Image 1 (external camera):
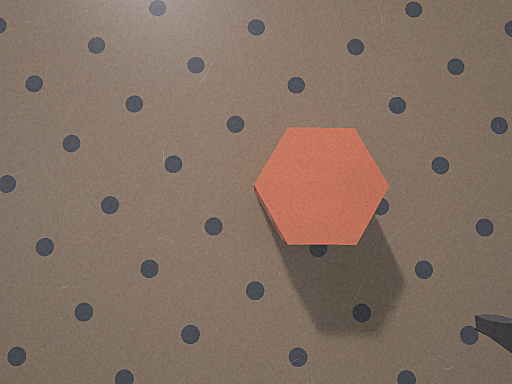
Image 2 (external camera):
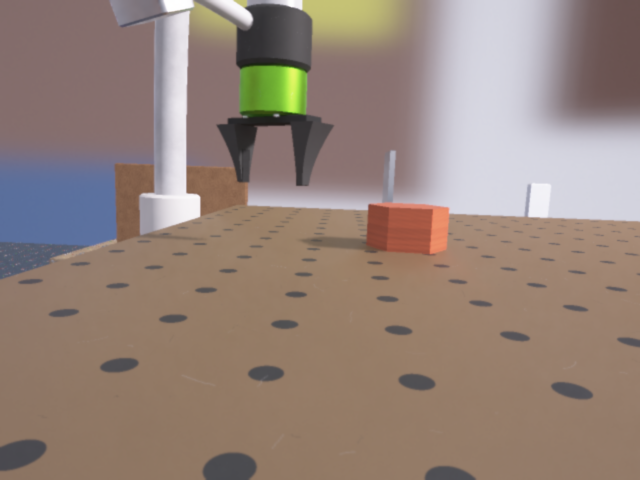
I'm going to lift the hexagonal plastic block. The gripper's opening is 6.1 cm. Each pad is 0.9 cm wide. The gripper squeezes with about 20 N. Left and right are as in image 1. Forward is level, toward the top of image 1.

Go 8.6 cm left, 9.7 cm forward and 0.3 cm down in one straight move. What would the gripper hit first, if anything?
Nothing
